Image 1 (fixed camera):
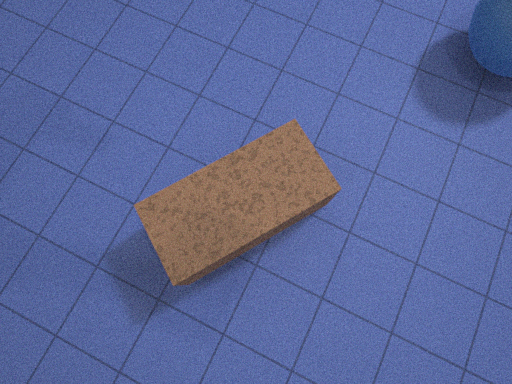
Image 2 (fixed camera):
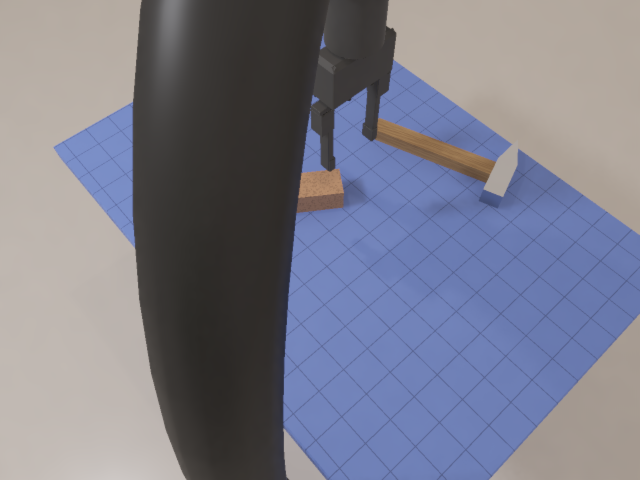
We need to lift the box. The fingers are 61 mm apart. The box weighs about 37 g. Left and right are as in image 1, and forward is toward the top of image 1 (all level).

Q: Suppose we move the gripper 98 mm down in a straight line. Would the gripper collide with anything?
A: No
